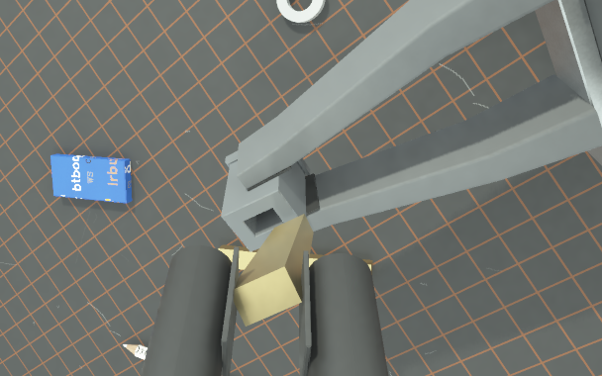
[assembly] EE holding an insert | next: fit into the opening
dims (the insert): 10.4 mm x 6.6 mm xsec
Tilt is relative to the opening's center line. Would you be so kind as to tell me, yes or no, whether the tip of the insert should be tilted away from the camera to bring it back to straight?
No
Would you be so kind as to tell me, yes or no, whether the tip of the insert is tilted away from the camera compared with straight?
Yes
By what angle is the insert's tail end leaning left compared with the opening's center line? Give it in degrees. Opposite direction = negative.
5
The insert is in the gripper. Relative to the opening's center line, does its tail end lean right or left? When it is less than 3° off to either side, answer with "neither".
Left
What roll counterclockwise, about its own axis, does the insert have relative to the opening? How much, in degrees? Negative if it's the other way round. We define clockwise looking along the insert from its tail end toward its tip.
-3
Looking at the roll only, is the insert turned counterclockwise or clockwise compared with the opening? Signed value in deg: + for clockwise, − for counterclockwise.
3
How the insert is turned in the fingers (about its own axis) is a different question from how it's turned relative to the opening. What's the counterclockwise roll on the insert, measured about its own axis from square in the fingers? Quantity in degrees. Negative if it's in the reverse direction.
29
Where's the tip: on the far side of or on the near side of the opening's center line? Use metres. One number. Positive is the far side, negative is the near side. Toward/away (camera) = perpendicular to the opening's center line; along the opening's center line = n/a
-0.0049
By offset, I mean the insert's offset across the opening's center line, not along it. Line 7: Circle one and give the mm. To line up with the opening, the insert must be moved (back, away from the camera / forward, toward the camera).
Back, away from the camera, 4.9 mm
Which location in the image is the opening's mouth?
[263, 222]
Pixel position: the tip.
[293, 230]
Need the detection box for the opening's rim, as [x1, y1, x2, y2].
[243, 208, 284, 236]
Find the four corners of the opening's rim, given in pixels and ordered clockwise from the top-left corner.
[243, 221], [272, 208], [284, 223], [255, 236]
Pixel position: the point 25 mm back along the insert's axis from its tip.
[288, 243]
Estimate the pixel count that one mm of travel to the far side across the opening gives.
2.3
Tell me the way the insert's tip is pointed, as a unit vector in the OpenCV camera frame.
[0.16, -0.08, 0.98]
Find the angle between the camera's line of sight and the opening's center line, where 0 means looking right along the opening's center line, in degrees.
39
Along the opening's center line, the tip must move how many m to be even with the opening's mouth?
0.0090 m
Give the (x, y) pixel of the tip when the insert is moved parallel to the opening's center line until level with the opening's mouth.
[293, 212]
